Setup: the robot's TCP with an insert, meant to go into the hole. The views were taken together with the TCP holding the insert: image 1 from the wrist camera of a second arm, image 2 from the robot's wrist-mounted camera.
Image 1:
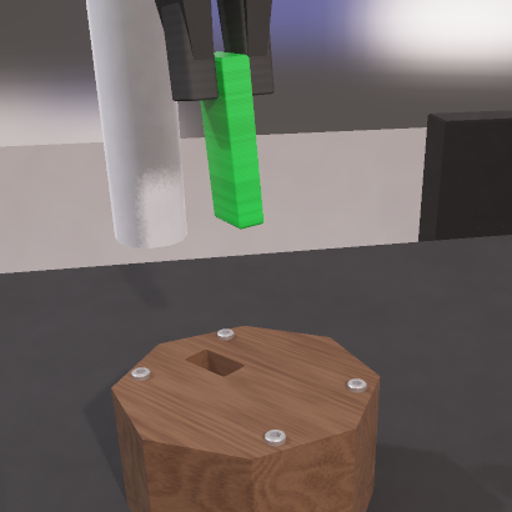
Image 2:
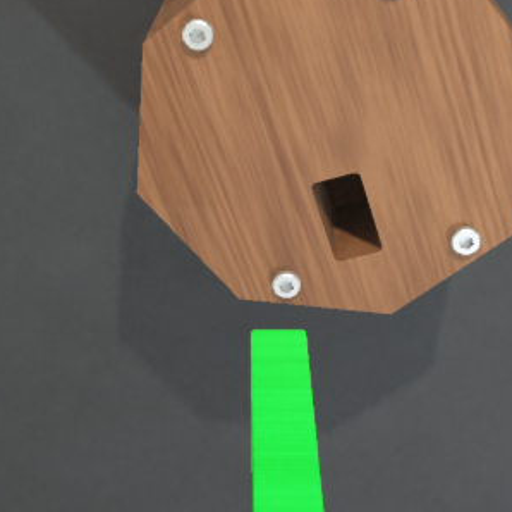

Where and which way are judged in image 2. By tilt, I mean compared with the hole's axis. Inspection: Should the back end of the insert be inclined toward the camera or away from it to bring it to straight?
The back end should be inclined 1.7° toward the camera.
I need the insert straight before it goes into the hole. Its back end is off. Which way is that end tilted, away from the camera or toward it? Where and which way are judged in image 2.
Away from the camera.
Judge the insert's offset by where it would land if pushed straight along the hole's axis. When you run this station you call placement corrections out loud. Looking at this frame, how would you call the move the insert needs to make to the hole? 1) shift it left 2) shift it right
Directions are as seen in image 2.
2
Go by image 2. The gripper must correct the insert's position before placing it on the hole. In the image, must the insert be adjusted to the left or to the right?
To the right
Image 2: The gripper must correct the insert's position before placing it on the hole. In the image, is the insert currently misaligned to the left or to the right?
To the left
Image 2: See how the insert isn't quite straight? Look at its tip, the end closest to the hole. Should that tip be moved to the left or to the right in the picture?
Right
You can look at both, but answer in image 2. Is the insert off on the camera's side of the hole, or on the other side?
the other side
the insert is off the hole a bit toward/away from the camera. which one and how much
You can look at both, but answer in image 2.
away, 2.9 mm
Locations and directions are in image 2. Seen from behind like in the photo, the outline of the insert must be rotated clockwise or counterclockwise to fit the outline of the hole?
counterclockwise
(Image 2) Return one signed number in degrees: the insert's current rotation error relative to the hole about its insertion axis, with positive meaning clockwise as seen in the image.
17.5
